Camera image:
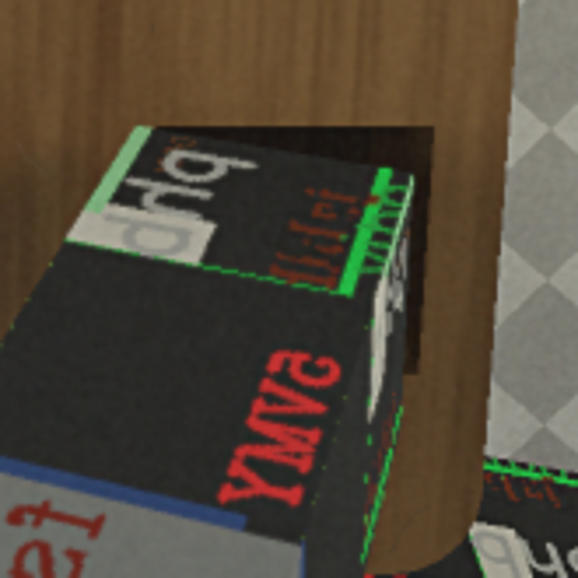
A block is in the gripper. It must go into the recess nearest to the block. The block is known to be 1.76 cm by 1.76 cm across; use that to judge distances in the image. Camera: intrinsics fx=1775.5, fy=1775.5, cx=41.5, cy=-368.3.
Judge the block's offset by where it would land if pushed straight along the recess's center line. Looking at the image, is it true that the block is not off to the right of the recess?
Yes
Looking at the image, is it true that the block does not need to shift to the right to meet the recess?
No
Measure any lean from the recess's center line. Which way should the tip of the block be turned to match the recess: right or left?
Left
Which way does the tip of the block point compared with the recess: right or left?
Right
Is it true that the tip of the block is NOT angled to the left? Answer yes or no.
yes
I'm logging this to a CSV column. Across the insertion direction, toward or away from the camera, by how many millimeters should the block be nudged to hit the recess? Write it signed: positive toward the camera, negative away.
-2
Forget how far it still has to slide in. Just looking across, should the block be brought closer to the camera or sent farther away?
farther away
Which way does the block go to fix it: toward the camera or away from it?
Away from the camera, 2 mm.
